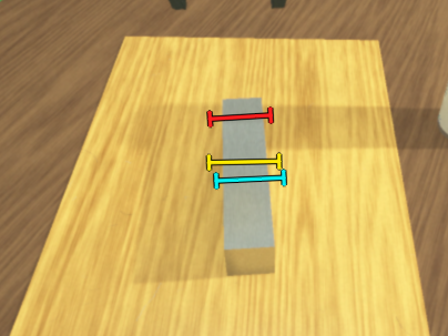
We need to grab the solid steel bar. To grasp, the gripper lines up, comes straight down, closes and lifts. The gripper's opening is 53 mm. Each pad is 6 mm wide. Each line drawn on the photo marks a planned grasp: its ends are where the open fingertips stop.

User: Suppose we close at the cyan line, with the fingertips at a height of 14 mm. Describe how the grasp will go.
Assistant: It's held firmly, and lifts cleanly.
